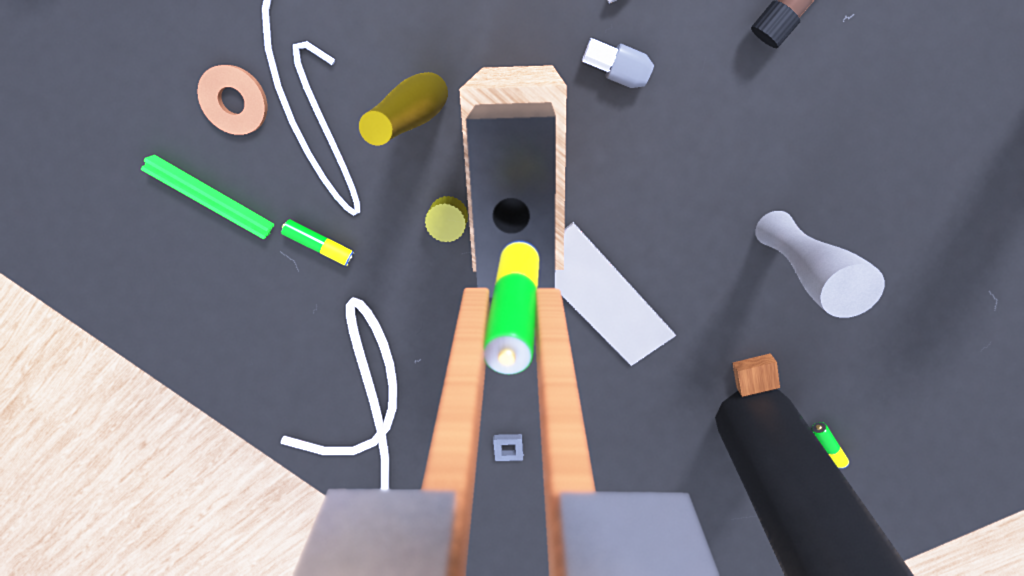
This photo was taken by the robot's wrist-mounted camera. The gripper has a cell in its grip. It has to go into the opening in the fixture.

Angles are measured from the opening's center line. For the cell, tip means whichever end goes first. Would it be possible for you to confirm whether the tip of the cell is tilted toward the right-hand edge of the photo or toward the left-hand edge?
It is tilted toward the right-hand edge.
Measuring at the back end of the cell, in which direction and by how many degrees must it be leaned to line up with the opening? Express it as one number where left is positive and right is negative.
-2.6°
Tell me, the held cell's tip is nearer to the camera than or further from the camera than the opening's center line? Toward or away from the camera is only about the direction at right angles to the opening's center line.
Further
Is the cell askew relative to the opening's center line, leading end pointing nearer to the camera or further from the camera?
Nearer
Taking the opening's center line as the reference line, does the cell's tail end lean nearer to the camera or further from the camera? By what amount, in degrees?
Further, 3.5°
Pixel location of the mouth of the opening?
(511, 216)
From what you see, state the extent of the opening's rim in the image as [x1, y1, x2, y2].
[492, 198, 529, 233]
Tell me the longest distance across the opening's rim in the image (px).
37 px
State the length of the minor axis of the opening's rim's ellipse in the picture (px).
35 px
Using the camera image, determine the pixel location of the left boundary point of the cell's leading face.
(501, 256)
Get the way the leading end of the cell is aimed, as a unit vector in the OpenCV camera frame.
[0.07, -0.50, 0.86]
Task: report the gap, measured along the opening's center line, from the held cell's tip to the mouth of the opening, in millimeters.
31.9 mm
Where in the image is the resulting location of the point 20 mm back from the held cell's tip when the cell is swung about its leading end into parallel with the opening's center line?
(519, 290)
